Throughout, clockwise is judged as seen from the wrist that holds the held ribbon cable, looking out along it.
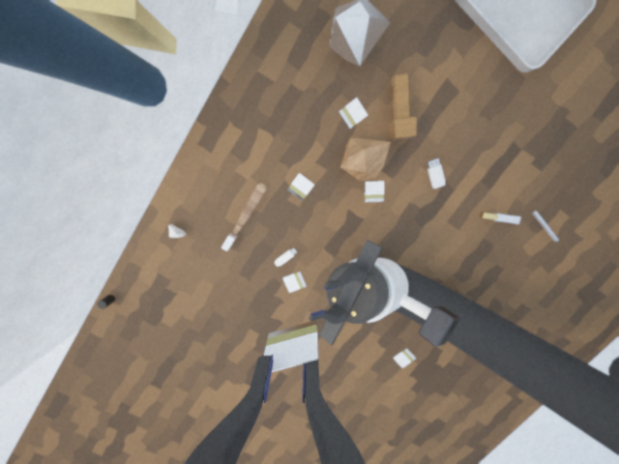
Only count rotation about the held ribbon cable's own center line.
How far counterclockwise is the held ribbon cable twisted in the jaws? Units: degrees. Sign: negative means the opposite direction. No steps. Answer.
18
